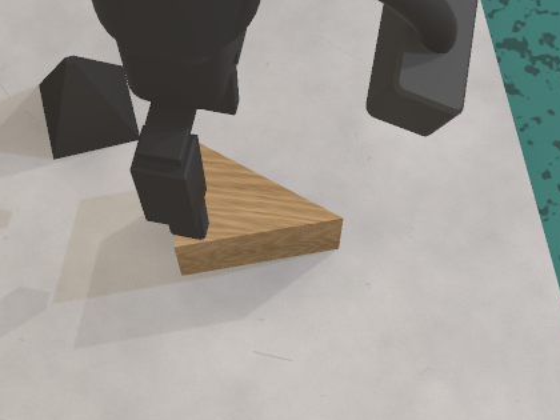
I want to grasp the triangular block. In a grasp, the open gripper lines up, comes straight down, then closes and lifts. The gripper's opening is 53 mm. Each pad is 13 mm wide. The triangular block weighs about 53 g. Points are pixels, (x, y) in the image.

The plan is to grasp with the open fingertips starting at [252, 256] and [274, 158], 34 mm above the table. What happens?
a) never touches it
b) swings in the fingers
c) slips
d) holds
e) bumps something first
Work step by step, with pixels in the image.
Way in: clear.
The fingers overlap it by 7 mm from their tips.
Width at the pads: 33 mm
Once gripped, the pads press on it about 20° from head-on.
Weight: about 53 g
Center of mass: [239, 218], 12 mm horizontally from the middle of where it's gripped
The pads can hold that.
Answer: d
